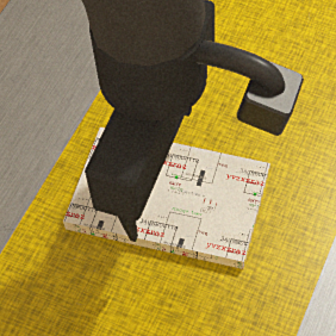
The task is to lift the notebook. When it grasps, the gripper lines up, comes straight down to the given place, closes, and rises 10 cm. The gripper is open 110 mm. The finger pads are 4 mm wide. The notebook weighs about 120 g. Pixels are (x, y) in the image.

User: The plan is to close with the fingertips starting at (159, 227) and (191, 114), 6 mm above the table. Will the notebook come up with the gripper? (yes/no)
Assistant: no
